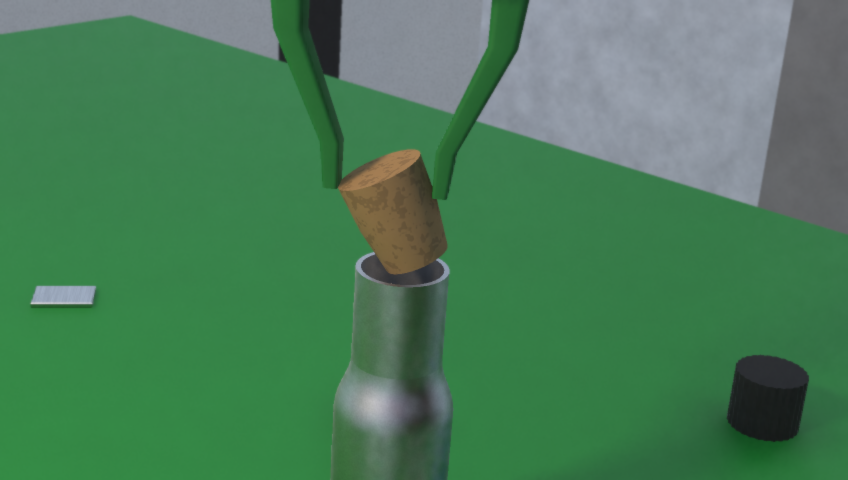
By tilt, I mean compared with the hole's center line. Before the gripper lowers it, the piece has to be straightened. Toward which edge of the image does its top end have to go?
Right

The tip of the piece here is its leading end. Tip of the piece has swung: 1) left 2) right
2

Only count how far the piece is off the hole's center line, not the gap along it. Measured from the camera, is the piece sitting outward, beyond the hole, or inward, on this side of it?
Inward

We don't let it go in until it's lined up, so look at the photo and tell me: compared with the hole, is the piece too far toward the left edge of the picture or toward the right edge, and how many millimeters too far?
Toward the right edge, 5.0 mm
